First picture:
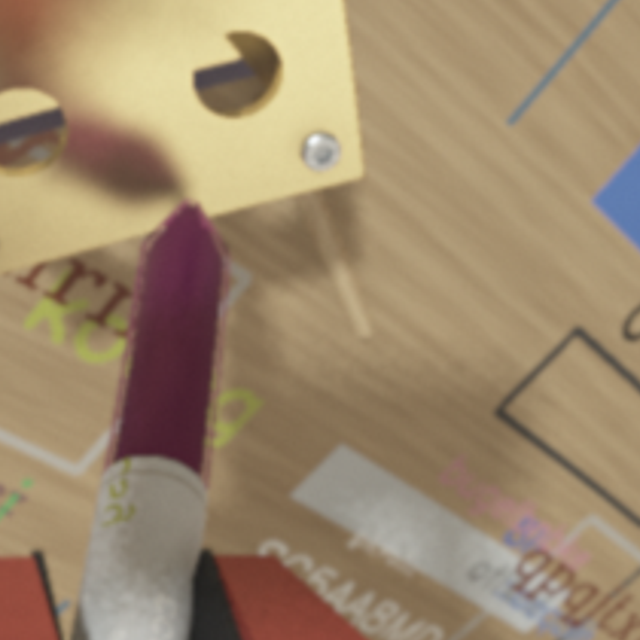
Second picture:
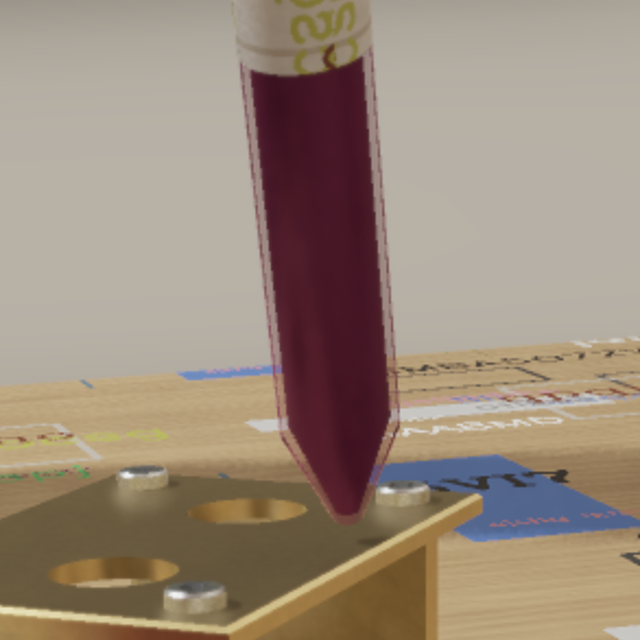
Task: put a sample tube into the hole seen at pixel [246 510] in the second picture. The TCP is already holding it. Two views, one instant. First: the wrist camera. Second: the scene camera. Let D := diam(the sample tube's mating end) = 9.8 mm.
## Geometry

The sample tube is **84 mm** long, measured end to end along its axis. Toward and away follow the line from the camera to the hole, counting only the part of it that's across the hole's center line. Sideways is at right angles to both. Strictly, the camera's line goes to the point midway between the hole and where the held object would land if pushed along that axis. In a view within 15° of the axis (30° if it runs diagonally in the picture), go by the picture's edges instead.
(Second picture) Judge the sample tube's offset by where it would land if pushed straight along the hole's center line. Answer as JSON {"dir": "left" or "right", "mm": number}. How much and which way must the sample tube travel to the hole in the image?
{"dir": "left", "mm": 8.7}
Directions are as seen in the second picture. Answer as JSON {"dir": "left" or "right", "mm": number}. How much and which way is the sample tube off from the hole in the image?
{"dir": "right", "mm": 8.7}
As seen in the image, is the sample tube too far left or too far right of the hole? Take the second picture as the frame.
Too far right
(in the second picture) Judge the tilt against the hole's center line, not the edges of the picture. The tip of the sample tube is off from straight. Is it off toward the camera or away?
away
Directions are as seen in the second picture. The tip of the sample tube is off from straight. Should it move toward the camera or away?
toward
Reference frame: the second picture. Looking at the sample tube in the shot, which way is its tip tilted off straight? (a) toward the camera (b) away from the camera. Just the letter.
b
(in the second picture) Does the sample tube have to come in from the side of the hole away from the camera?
No
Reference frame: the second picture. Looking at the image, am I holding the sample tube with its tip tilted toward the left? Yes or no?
No
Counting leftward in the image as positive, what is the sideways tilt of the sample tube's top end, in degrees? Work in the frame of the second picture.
4°
